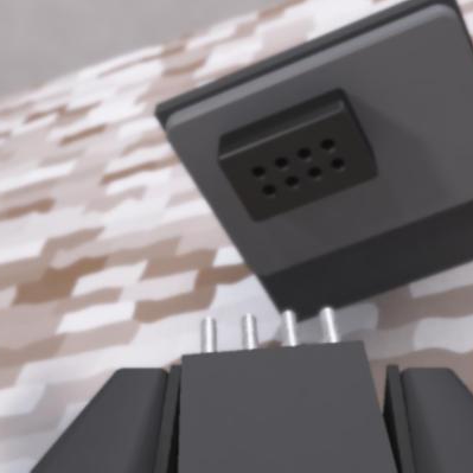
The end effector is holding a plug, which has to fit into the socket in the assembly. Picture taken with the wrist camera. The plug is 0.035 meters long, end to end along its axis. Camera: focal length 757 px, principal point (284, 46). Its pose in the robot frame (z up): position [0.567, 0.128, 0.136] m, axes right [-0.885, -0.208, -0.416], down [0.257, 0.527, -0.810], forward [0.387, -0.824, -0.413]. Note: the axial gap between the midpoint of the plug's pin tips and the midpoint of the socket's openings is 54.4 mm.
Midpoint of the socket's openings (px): (298, 168)
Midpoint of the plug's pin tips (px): (268, 333)
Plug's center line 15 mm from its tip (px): (279, 434)
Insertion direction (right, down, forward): [-0.02, -0.44, 0.90]
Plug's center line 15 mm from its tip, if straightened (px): (268, 439)
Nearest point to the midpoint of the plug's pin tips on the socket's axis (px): (313, 402)
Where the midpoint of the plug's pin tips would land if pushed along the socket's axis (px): (267, 113)
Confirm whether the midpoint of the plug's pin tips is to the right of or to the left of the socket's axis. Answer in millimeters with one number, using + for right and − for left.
-6
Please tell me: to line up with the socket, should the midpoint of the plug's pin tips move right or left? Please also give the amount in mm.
Right, 6 mm
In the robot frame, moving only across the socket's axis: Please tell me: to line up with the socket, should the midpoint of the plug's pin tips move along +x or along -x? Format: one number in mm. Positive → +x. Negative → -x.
0
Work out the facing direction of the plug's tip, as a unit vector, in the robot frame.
[0.34, -0.94, -0.01]
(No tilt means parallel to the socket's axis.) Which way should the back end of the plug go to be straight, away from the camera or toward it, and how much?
Away from the camera, 2 degrees.
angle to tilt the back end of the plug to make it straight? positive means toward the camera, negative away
-2°
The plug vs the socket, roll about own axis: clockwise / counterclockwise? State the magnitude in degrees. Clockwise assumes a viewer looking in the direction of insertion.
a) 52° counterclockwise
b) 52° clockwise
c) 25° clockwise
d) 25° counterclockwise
c
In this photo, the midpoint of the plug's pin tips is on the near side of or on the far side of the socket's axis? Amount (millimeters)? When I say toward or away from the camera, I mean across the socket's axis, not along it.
Near side, 13 mm
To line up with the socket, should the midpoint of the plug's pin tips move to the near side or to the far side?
Far side
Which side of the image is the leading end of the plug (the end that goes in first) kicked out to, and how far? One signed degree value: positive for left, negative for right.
5°
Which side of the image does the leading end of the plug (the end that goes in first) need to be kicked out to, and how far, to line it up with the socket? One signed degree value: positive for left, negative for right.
-5°
